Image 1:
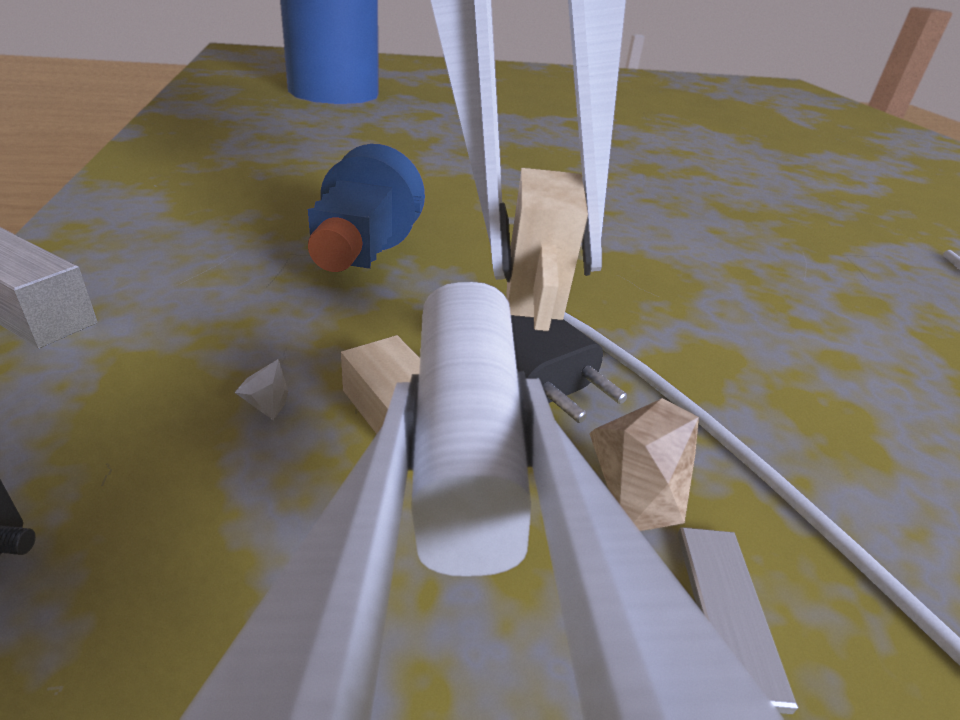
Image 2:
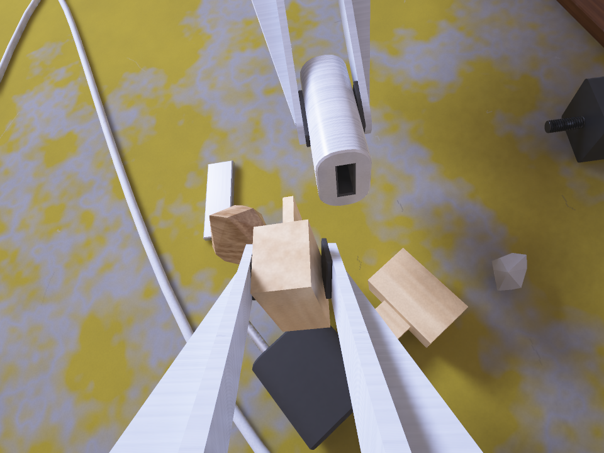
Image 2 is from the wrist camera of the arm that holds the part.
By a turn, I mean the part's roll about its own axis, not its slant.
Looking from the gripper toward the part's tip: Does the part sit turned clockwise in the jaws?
No
